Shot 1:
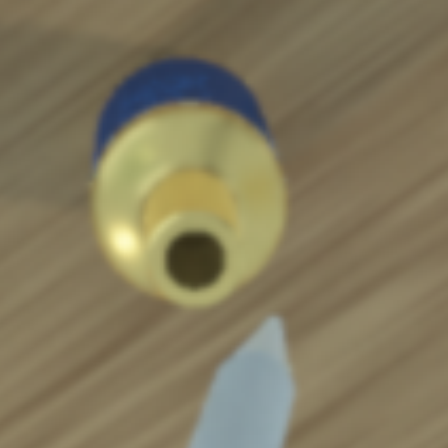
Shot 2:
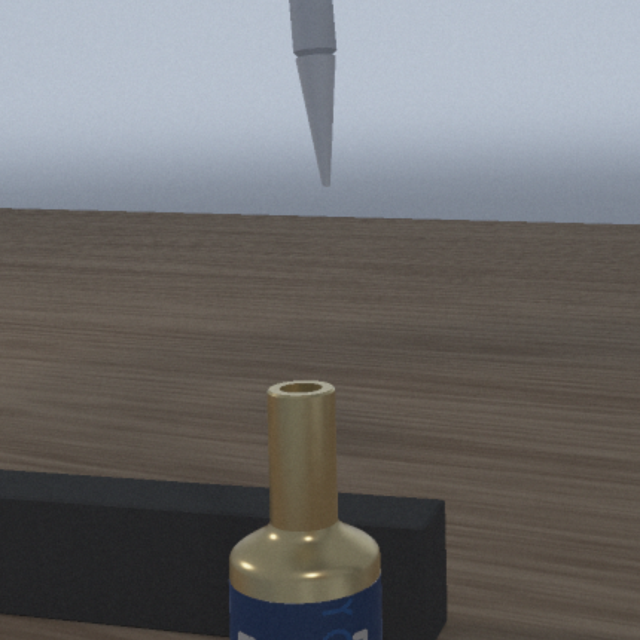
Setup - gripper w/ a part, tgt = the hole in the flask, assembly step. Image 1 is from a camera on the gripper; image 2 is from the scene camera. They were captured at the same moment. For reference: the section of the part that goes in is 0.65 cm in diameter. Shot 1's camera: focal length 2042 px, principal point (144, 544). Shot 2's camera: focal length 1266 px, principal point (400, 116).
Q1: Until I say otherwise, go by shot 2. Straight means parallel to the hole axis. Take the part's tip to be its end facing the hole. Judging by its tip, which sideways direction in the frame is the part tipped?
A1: Right

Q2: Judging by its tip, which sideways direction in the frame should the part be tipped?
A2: Left

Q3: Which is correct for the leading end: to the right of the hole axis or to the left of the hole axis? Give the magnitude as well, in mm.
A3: Right, 4.8 mm

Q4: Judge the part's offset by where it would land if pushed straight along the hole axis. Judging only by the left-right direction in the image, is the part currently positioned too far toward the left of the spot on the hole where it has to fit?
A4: No

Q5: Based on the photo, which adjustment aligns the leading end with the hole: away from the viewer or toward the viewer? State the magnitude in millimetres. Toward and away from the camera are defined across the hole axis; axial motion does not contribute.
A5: Away, 5.1 mm

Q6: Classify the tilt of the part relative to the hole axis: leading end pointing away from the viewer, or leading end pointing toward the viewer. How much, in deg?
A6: Toward, 8°

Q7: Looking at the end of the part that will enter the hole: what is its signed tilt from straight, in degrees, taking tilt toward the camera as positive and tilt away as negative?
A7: 8°
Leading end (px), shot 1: (274, 322)
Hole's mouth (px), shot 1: (195, 260)
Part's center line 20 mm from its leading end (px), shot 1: (255, 384)
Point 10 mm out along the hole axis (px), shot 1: (197, 283)
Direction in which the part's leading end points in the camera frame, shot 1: [0.14, -0.37, 0.92]
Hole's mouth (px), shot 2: (301, 387)
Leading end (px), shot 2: (326, 186)
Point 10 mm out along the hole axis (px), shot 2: (299, 326)
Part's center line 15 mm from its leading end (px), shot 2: (318, 92)
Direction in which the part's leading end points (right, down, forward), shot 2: [0.09, 0.99, -0.11]
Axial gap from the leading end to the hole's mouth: 33.1 mm
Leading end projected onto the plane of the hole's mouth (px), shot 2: (330, 394)
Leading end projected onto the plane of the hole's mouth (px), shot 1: (254, 241)

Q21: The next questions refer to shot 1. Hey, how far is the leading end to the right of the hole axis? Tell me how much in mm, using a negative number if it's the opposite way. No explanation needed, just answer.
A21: 6.6

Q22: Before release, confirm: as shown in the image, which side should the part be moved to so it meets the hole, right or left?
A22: Left

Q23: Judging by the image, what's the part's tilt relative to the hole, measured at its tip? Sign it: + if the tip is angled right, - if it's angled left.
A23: 8°

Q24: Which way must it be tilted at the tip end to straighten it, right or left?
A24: left
